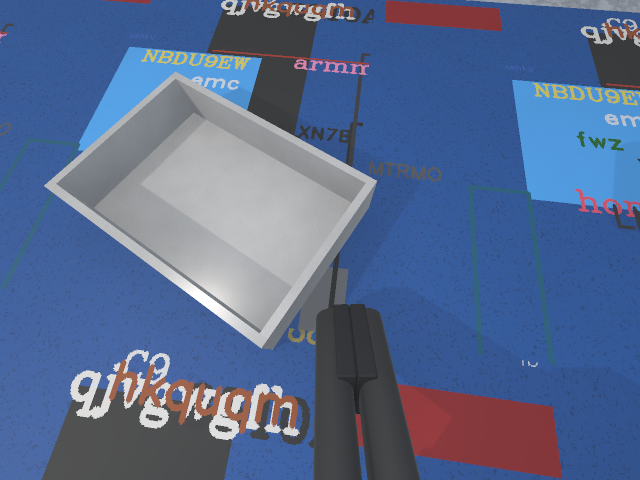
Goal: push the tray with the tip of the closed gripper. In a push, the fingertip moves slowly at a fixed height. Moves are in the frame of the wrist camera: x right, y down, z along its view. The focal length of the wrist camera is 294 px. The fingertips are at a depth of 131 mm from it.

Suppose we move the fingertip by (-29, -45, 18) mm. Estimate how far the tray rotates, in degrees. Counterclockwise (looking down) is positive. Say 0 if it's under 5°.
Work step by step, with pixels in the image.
The push goes from (348, 322) to (287, 224).
In the image, it goes mostly up.
The center of mass is at (222, 202). Projected to the push's height, it's at (219, 197).
The push's line passes right of the center of mass.
Pushing up, right of the center of mass, turns it counterclockwise.
Answer: 7

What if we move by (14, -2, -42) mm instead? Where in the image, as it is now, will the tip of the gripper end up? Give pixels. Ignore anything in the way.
(407, 356)

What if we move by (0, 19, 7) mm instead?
(346, 359)
